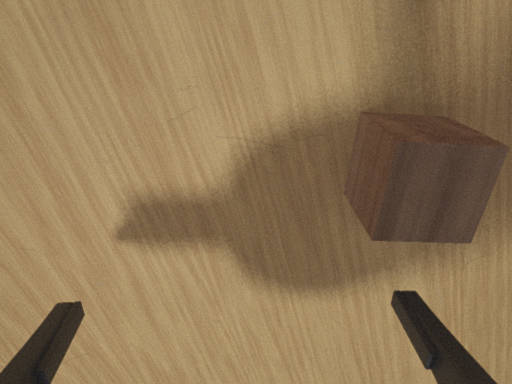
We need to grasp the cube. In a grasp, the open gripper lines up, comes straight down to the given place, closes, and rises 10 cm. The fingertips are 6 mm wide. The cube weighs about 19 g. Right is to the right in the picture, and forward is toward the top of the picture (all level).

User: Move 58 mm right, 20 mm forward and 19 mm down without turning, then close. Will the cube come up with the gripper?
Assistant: Yes

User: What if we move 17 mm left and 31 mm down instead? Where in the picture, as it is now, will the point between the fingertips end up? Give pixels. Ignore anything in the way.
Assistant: [194, 245]

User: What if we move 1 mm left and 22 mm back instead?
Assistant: [239, 351]

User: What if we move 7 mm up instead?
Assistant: [241, 318]

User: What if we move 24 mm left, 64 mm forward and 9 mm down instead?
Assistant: [140, 87]

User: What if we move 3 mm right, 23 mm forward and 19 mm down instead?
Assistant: [248, 208]

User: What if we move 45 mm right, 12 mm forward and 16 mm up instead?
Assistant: [410, 306]
